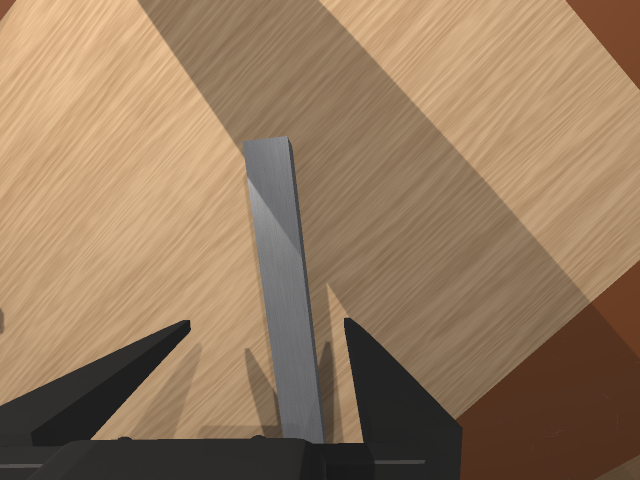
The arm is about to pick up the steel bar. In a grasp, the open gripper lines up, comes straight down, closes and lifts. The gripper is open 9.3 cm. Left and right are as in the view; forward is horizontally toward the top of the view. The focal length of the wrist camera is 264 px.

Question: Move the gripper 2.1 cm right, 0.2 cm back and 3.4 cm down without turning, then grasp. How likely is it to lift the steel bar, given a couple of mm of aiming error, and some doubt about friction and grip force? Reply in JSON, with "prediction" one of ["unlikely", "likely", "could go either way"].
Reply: {"prediction": "likely"}
